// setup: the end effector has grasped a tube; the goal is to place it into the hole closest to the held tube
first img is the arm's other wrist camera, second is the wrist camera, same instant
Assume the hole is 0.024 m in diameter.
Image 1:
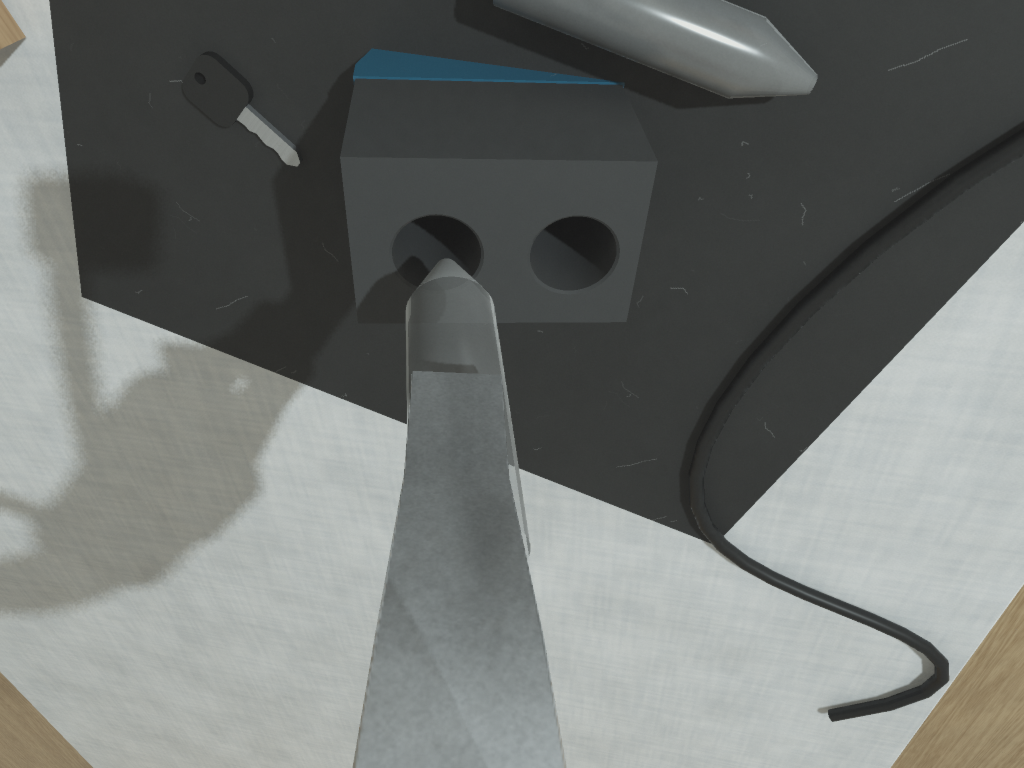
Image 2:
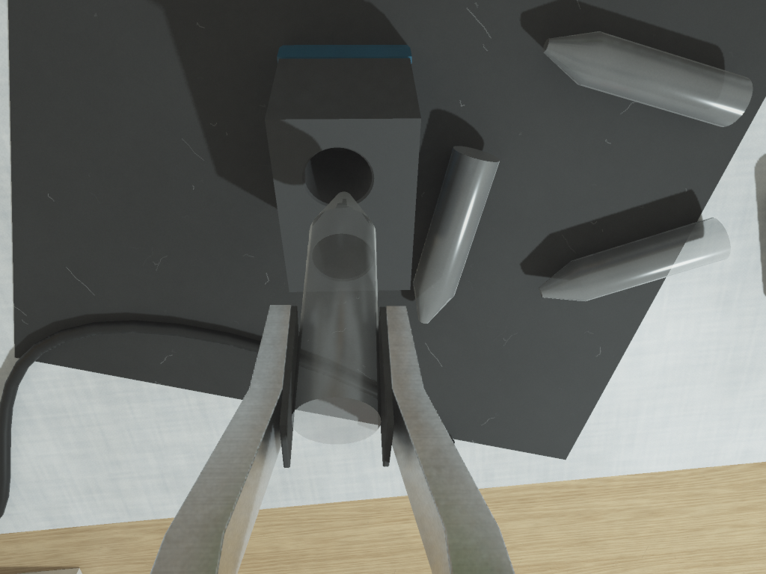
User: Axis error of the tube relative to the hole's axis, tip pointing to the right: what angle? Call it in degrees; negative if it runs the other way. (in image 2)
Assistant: 0.6
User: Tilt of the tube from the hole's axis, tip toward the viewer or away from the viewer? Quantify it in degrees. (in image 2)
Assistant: Toward, 2.1 degrees
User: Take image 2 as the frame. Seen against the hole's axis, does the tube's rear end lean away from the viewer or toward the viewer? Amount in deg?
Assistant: Away, 2.1 degrees
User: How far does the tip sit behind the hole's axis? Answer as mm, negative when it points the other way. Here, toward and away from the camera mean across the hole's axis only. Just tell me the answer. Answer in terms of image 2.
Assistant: 2.4
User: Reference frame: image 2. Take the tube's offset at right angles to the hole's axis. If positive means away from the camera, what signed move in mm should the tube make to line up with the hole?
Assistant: -2.4 mm
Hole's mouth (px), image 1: (436, 256)
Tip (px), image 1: (446, 267)
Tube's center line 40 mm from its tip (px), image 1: (455, 370)
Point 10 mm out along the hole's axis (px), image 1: (436, 277)
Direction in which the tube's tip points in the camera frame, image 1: [-0.11, -0.69, 0.72]
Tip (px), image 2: (344, 198)
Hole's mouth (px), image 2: (338, 178)
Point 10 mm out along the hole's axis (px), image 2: (337, 194)
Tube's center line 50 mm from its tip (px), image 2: (340, 304)
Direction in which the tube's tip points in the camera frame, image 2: [-0.03, -0.72, 0.70]
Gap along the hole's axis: 8.2 mm
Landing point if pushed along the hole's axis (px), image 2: (344, 184)
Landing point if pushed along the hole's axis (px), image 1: (446, 249)
